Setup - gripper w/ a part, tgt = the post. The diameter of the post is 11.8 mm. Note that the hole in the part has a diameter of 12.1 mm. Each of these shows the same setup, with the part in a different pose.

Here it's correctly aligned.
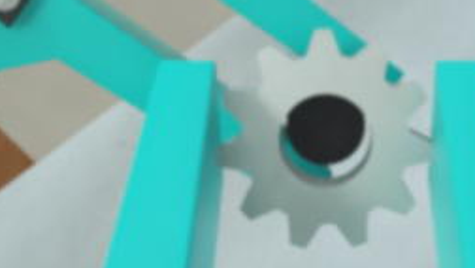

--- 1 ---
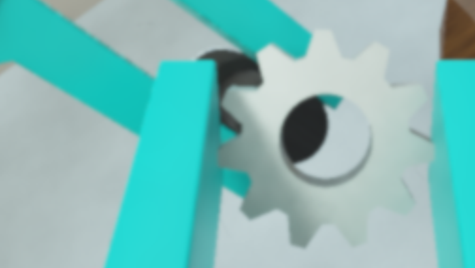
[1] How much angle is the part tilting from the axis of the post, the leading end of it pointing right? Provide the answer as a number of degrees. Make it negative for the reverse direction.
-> 11

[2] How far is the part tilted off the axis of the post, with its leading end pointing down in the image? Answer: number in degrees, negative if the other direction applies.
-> 0

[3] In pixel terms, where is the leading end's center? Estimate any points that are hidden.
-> (325, 133)

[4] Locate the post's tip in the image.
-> (289, 125)

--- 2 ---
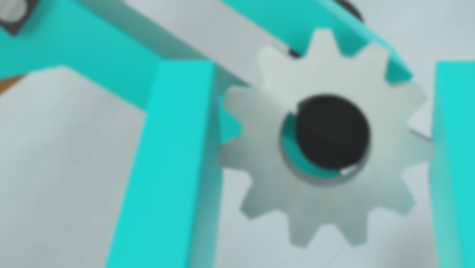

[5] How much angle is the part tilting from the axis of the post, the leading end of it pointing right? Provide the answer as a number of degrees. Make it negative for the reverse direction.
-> 0

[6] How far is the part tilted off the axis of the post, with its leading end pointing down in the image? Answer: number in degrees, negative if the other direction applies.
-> 7

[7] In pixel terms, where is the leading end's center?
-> (325, 133)

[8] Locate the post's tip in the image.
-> (334, 132)

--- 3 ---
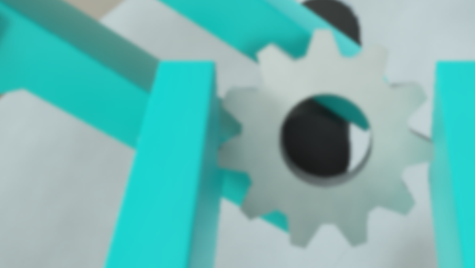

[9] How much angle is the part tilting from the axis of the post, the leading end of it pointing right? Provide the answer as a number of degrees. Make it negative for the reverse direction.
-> -1

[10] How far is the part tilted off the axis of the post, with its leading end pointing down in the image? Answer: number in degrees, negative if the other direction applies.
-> 8

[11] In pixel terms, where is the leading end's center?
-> (325, 133)

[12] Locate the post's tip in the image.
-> (309, 155)

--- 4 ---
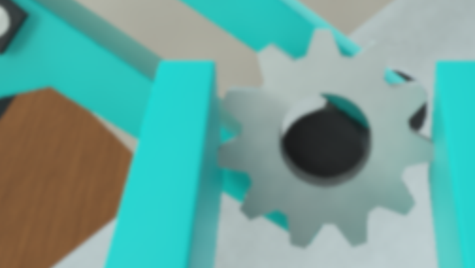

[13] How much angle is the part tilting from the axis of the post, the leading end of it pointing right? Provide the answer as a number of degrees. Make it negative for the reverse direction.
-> -8

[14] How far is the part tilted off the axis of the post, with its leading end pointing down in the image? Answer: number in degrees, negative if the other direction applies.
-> -1

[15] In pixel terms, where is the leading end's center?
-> (325, 133)

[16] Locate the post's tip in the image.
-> (321, 153)

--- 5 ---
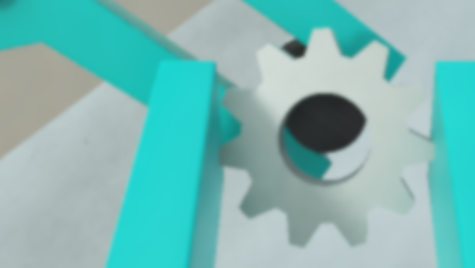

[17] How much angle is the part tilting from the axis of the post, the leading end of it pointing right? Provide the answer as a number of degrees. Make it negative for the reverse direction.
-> 5

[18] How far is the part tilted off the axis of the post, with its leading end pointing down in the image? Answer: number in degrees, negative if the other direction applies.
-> 2

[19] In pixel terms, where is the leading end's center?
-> (327, 135)

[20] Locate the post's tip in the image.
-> (326, 111)

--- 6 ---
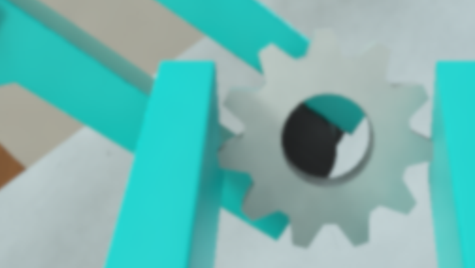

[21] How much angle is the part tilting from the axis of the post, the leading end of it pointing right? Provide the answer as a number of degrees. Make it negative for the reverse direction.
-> -3

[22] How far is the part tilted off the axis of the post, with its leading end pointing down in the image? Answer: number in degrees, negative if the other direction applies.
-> 0

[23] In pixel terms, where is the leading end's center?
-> (324, 133)

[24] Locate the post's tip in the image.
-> (295, 152)

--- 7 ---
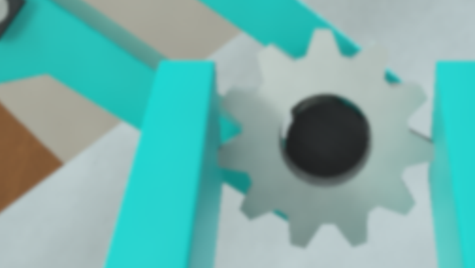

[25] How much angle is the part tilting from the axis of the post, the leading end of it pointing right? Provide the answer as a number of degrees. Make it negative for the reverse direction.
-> -2

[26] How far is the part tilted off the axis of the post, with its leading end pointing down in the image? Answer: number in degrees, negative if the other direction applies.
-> 0

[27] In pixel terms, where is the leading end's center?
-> (325, 133)

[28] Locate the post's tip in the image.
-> (326, 144)
